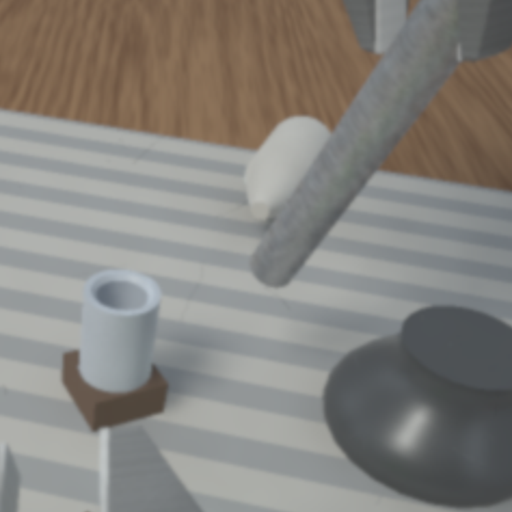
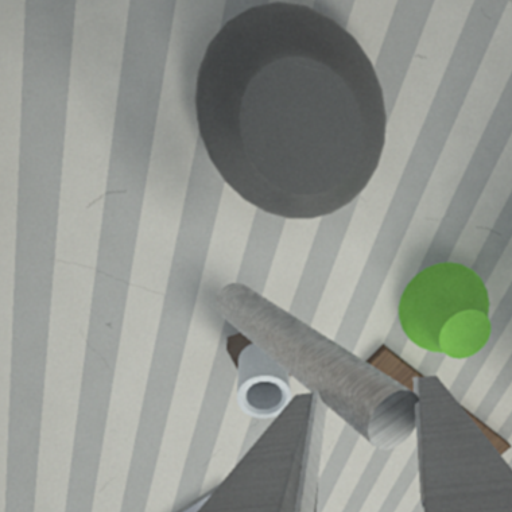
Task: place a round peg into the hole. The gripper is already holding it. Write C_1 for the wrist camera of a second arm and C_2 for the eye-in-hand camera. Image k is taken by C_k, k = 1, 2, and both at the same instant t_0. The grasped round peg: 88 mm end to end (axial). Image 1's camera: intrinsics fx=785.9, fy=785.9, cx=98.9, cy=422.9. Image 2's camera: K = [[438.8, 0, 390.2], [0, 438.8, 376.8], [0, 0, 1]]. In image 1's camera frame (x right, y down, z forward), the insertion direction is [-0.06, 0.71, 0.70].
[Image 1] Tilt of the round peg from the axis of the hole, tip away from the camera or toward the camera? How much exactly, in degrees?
away, 19°
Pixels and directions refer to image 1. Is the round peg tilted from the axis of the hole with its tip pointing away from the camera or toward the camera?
away
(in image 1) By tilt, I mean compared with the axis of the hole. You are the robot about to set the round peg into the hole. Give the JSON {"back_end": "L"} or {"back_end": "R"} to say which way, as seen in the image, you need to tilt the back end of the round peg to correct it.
{"back_end": "L"}
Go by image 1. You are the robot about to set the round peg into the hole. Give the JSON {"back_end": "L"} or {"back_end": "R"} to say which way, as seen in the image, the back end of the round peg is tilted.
{"back_end": "R"}
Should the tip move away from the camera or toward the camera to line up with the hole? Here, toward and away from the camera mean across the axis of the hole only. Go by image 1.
toward
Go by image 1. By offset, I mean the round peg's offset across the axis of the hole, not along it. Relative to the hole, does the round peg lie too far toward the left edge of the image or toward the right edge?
It lies too far toward the right edge.
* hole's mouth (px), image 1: (122, 291)
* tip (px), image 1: (271, 267)
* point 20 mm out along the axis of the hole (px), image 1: (129, 225)
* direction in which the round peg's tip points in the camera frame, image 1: [-0.21, 0.40, 0.89]
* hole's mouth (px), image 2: (264, 397)
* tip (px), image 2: (235, 302)
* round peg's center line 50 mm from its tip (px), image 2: (305, 353)
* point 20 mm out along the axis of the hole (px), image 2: (265, 430)
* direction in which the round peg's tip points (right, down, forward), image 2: [-0.60, -0.38, 0.70]
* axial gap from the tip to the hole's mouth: 2.7 mm
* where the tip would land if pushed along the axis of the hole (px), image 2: (236, 298)
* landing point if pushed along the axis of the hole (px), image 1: (269, 276)
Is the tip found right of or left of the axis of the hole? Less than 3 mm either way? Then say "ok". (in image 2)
left
